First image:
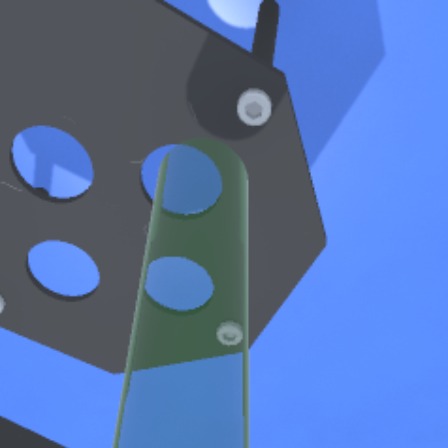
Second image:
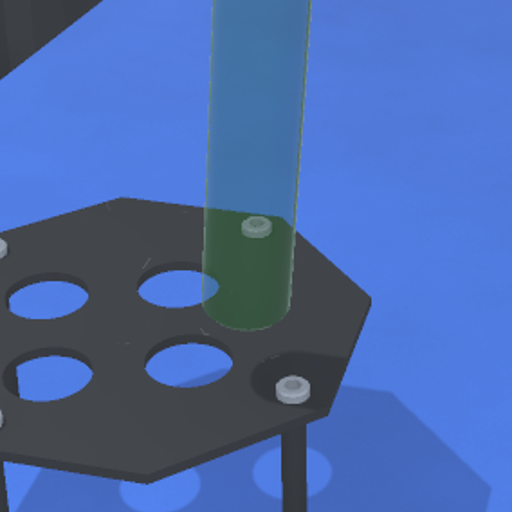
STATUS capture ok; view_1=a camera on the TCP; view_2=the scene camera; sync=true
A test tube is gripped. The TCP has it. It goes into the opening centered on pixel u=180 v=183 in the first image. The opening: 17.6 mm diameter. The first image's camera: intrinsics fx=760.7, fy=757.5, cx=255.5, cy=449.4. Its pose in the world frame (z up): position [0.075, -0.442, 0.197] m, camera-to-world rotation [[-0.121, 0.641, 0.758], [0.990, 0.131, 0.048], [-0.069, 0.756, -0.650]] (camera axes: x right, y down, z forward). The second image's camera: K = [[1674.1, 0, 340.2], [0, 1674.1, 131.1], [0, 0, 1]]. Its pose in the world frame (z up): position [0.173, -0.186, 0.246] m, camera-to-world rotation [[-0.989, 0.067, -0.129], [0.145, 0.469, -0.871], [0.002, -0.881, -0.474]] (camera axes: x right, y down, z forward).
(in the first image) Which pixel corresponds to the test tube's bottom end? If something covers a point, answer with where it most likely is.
(203, 179)

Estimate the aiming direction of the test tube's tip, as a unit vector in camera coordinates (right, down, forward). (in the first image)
[-0.01, -0.72, 0.69]

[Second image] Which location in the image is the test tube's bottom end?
(245, 305)

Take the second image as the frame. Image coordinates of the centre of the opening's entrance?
(188, 360)

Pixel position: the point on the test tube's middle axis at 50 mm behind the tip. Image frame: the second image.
(257, 79)

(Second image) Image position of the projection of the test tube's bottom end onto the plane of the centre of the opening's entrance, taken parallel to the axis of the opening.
(247, 373)

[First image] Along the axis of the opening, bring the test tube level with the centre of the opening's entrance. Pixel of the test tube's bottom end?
(212, 138)

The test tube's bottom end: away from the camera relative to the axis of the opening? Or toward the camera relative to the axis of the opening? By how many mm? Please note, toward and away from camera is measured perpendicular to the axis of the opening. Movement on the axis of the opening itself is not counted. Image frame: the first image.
Toward, 11.8 mm

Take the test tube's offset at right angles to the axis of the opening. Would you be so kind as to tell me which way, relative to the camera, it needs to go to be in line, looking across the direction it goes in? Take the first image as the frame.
Away from the camera

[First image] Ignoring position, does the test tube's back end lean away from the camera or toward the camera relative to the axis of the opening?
Toward

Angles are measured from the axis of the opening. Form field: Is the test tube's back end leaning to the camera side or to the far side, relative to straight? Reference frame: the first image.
The back end leans 4.1° to the camera side.

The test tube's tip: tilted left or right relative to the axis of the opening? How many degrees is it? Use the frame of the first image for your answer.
Left, 3.5°
